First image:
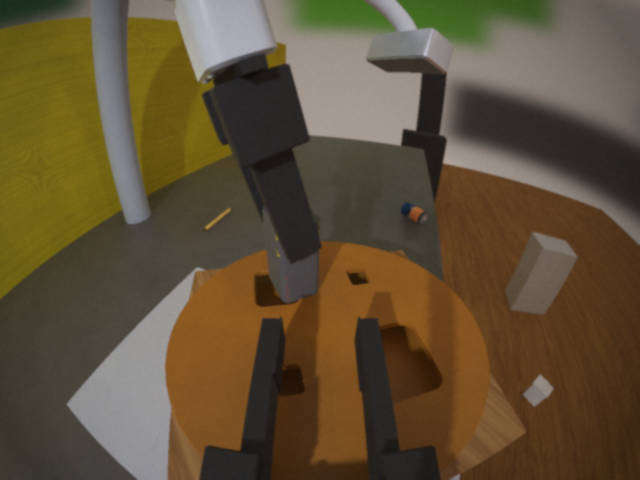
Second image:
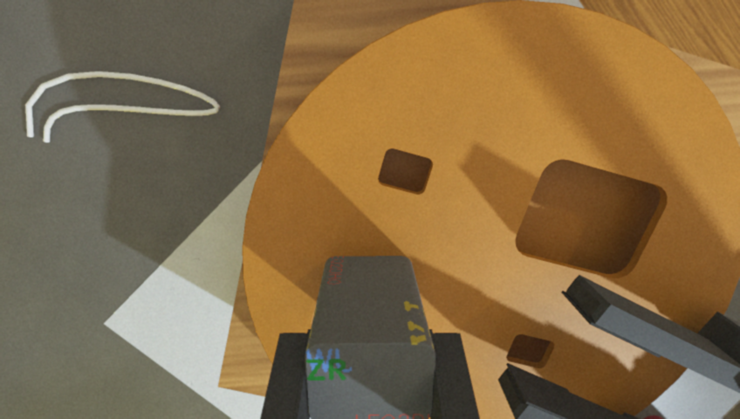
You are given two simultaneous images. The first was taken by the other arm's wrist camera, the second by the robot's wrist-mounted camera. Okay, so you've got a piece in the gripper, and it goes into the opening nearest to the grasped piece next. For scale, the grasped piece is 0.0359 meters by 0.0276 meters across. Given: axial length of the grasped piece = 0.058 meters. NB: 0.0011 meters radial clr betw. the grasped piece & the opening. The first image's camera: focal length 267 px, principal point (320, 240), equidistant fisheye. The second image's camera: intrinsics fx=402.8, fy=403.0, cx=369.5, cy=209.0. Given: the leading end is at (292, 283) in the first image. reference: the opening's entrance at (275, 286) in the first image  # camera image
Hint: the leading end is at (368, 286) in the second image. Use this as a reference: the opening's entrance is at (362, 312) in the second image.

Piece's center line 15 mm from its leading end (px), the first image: (291, 267)
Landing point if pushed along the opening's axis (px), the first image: (292, 283)

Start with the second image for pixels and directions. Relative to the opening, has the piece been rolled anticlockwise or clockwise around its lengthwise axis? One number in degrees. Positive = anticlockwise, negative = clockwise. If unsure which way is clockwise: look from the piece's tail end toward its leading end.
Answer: 15

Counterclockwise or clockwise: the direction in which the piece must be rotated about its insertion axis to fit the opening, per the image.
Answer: clockwise
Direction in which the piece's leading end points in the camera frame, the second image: [-0.01, -0.30, 0.95]
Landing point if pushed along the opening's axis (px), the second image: (368, 285)
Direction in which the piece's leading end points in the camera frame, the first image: [-0.03, 0.85, 0.53]

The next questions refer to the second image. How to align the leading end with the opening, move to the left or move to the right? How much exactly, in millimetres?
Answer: Left, 2.6 mm
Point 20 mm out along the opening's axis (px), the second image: (362, 340)
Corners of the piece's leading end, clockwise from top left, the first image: (267, 274), (299, 265), (320, 292), (284, 304)

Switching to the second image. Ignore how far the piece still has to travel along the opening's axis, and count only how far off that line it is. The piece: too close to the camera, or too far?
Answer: Too close
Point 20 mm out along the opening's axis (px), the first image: (273, 264)
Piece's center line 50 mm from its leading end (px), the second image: (370, 366)
